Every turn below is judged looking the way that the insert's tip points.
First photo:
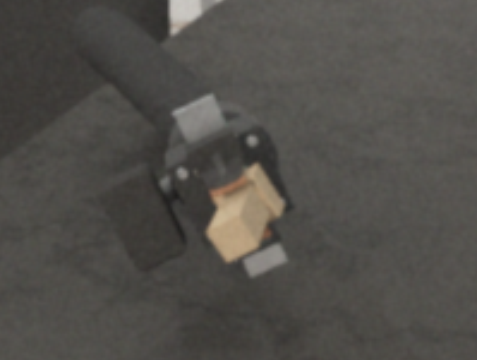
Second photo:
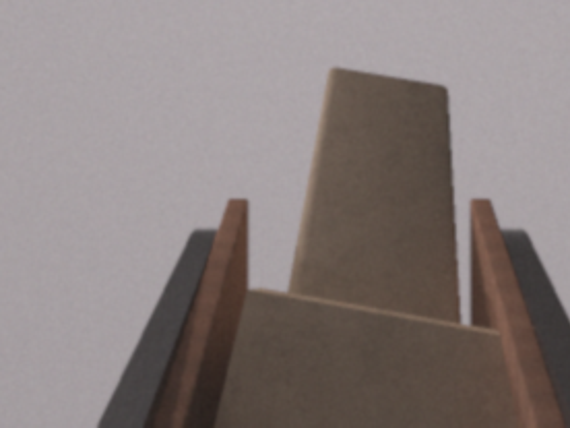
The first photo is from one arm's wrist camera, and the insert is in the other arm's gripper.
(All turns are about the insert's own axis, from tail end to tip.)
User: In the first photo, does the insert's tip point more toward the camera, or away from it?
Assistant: Toward
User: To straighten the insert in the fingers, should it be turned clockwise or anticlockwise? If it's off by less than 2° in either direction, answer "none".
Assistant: Anticlockwise
